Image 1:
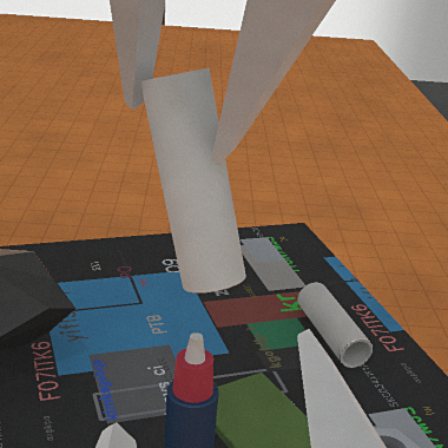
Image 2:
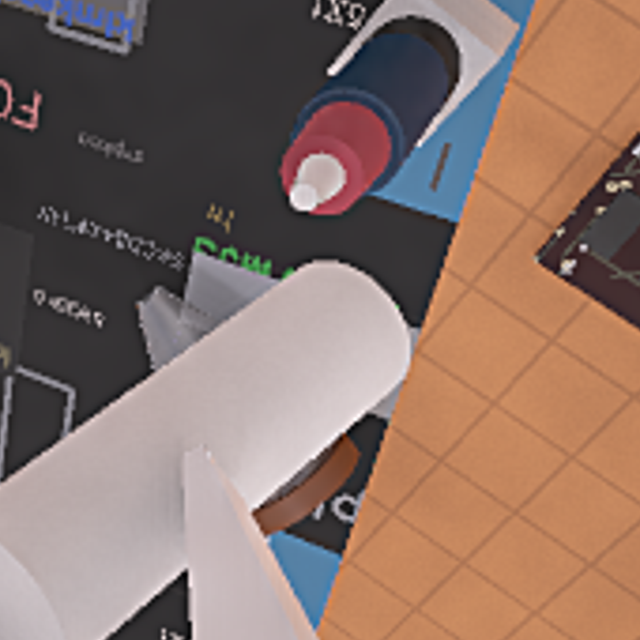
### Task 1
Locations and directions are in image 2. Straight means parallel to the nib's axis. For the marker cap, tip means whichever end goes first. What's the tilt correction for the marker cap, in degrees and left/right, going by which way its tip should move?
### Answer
18° left

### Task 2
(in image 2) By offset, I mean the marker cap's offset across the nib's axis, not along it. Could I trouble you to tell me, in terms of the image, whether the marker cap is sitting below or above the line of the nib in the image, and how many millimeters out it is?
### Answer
Below, 2.8 mm

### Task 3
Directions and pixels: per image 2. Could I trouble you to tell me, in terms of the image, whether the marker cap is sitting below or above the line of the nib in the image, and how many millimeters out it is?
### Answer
Below, 2.8 mm

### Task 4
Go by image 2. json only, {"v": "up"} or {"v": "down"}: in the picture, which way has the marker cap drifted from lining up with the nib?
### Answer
{"v": "down"}

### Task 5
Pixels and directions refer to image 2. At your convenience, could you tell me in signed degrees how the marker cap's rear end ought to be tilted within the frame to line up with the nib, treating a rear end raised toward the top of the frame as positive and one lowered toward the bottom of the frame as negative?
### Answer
+7°

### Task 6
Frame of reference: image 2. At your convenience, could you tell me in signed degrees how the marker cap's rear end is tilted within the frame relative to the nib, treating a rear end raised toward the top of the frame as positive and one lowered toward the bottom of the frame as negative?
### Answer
-7°

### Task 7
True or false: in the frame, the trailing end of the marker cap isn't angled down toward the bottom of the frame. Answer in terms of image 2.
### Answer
False

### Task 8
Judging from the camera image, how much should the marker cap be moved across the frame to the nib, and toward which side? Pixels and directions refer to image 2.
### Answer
14.6 mm toward the left

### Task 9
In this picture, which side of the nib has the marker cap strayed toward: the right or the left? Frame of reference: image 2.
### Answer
It has strayed toward the right.

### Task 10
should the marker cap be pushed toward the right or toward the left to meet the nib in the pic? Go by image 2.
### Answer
toward the left
